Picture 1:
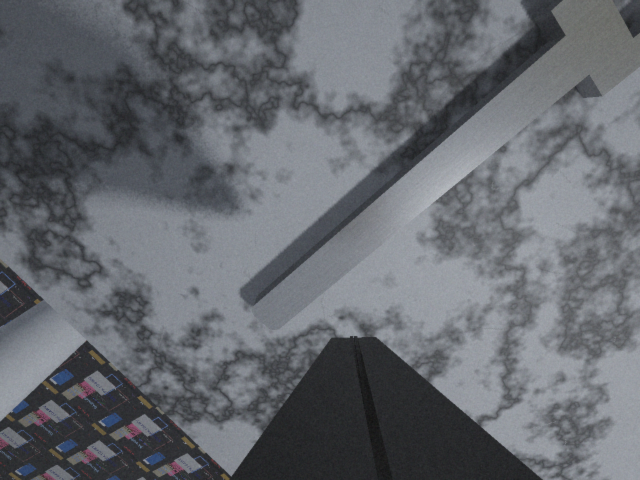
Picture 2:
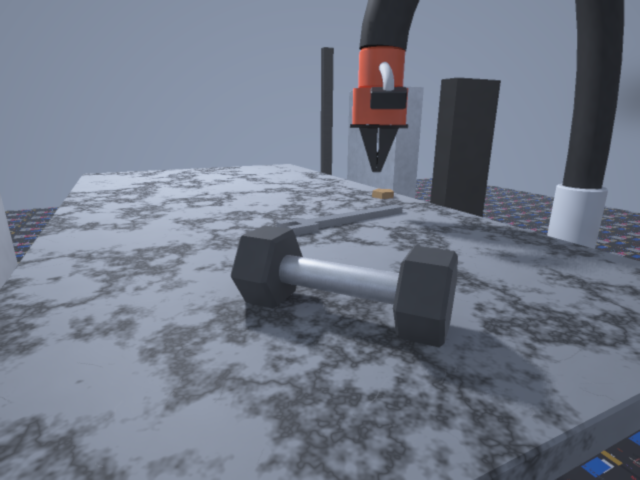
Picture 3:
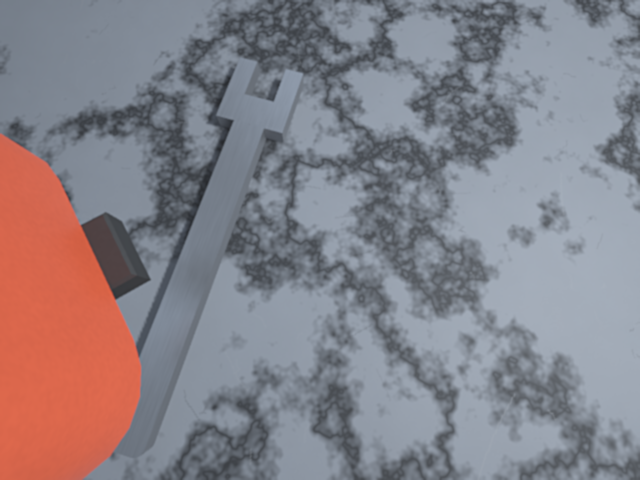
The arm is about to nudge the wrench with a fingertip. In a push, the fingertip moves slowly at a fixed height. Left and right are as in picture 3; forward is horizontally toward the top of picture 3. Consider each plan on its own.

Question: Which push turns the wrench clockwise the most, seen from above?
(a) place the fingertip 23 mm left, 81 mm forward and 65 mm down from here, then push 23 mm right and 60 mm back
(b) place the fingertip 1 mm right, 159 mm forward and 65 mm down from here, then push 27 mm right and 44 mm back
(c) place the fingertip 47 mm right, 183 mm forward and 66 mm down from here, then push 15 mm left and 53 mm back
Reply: (b)

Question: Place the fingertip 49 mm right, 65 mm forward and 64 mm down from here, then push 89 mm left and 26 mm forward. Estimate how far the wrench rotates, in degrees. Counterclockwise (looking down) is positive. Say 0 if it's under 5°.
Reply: 25

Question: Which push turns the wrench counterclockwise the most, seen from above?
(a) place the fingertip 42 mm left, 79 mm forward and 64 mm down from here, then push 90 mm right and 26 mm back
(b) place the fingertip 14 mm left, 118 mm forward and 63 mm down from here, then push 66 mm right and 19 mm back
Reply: (a)

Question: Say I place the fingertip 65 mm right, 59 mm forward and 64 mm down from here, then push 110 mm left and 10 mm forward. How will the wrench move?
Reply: It slides, and turns clockwise by about 35° (seen from above).

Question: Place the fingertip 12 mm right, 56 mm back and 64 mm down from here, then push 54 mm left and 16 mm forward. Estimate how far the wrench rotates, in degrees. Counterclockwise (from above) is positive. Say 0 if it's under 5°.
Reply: -12

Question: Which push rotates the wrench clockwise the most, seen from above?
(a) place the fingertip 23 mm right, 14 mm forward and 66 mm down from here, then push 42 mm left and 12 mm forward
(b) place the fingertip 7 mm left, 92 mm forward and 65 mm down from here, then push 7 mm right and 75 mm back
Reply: (a)

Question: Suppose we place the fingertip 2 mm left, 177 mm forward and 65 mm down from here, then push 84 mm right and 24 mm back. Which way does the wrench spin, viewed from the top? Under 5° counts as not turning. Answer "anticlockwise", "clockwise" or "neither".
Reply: clockwise

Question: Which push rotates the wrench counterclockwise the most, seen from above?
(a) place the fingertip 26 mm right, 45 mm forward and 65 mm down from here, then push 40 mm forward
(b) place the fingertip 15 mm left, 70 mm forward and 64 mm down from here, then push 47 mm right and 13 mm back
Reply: (b)

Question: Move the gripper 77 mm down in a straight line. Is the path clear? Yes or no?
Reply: No

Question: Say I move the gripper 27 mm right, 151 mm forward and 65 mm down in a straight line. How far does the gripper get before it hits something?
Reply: About 152 mm

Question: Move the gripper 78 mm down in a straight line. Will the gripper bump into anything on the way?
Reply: Yes

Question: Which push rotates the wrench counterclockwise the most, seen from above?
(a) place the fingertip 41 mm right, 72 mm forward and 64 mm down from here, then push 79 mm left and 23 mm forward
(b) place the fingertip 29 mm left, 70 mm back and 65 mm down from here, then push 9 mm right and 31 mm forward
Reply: (a)
